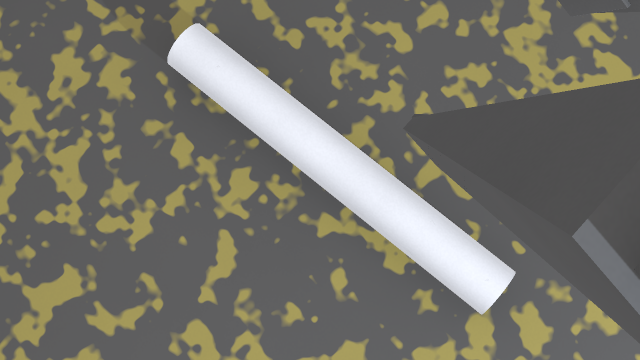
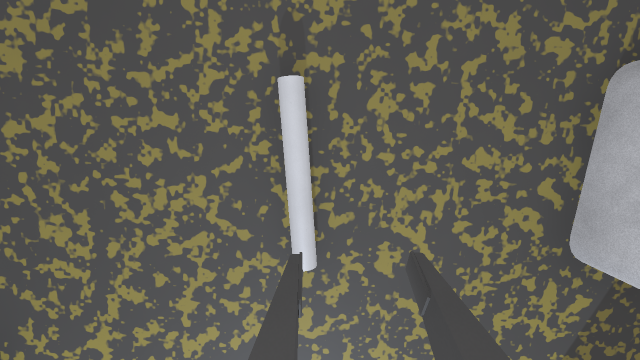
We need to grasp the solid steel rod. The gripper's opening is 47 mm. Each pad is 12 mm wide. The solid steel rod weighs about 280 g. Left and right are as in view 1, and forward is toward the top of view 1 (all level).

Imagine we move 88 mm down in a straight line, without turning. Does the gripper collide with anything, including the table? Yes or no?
Yes
